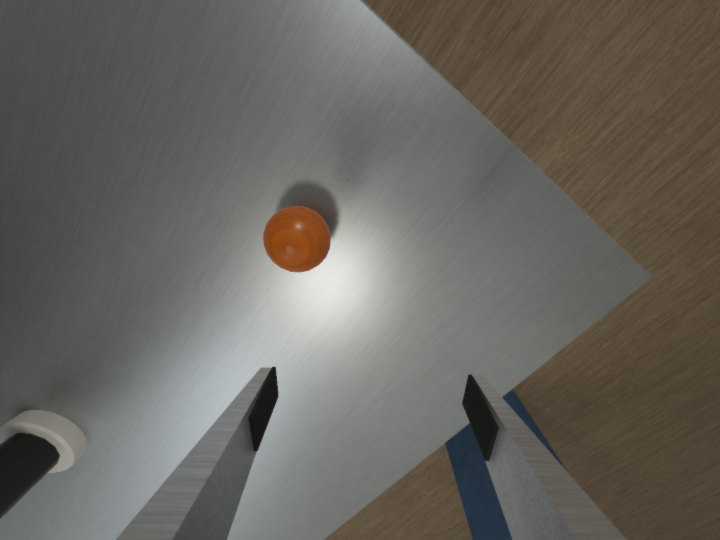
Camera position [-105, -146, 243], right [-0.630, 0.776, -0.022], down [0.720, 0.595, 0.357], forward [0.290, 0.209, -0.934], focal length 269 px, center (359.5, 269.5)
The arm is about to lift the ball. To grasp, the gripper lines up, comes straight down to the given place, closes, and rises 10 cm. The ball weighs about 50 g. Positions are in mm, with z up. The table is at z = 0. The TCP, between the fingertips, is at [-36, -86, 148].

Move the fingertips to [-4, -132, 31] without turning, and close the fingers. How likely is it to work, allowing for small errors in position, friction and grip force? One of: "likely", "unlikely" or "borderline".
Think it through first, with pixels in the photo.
Open fingertips: [254, 274] and [352, 277]
Their height above the table: 31 mm
Way in: clear.
The fingers overlap it by 11 mm from their tips.
They only catch its edge, so the first finger pushes it aside.
Answer: unlikely

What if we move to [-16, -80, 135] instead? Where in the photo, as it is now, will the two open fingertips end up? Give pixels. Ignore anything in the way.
[274, 391] and [435, 397]

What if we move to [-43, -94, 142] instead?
[275, 351] and [459, 358]
